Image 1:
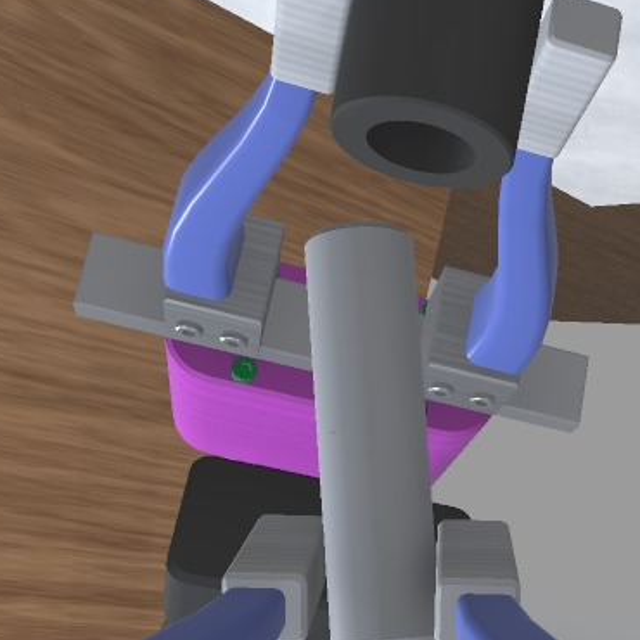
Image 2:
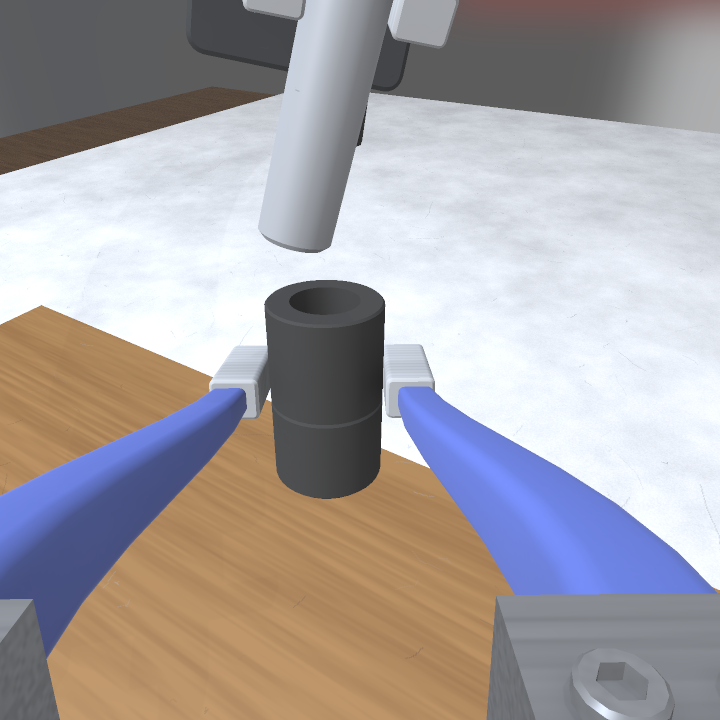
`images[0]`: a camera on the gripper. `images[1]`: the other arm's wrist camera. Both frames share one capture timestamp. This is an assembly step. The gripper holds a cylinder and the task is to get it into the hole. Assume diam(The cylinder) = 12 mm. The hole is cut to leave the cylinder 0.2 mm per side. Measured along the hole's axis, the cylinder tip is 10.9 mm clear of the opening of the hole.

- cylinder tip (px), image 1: (358, 237)
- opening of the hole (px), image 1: (421, 148)
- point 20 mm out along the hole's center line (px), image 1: (387, 323)
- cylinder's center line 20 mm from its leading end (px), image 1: (371, 417)
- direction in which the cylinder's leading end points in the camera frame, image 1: [-0.07, -1.00, 0.05]
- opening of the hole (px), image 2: (325, 300)
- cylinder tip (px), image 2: (293, 241)
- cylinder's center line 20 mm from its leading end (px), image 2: (322, 111)
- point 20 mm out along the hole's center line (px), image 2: (322, 181)
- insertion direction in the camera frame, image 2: [-0.01, 0.88, 0.47]
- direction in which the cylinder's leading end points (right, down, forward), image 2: [-0.26, 0.86, 0.44]
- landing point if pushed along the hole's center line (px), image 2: (296, 303)
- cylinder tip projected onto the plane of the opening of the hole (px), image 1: (377, 143)
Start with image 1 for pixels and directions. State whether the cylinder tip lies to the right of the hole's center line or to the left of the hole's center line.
left
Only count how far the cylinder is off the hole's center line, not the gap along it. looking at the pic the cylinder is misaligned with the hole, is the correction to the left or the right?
to the right
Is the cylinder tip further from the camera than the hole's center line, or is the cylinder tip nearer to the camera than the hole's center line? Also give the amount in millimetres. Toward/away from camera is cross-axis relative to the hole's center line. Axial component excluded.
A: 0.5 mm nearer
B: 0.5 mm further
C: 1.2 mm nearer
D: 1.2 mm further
D
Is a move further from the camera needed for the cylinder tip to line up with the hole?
no
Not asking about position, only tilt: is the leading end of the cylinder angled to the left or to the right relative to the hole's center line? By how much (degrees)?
15° left
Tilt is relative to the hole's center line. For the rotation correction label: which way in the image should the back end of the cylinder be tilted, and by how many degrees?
Left, 15°
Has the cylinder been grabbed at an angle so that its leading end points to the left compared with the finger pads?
yes
